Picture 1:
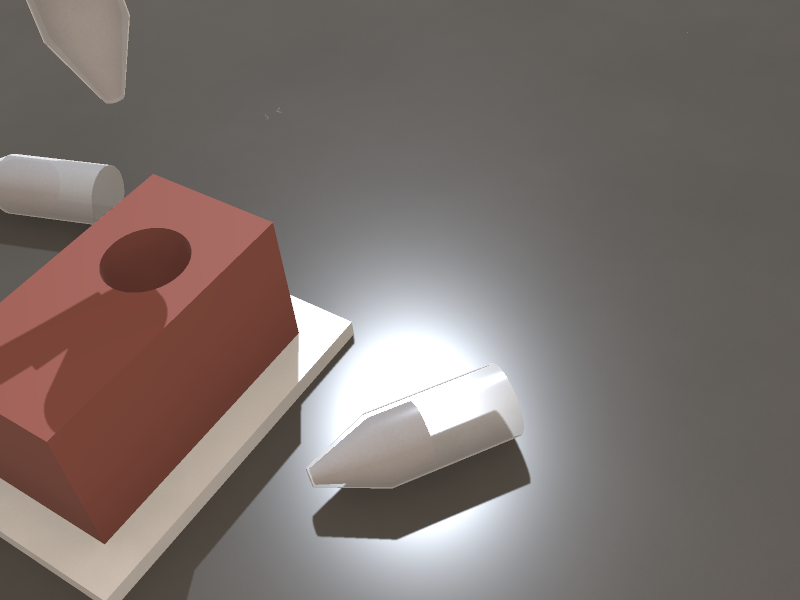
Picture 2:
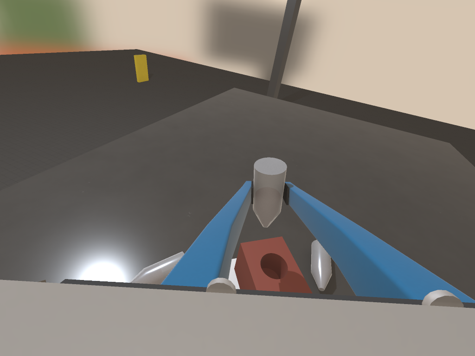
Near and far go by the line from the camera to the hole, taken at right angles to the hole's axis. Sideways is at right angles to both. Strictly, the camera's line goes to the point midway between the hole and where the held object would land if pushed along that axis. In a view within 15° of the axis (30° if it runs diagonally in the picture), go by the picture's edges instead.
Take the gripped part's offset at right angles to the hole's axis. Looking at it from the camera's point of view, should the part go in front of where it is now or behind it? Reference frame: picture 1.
front

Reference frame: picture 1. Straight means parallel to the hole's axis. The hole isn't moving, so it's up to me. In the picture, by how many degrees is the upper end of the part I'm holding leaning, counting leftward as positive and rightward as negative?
2°

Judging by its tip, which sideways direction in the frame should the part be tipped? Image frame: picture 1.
Left

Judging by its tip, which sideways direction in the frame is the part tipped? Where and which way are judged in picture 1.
Right

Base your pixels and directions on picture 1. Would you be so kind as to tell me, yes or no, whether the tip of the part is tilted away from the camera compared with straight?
No

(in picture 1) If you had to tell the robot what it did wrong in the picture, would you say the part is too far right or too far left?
I'd say it's too far right.

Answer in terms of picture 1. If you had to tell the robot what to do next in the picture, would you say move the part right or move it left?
I'd say move it left.

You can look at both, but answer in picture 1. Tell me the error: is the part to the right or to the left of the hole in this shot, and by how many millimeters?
To the right, 6.5 millimeters
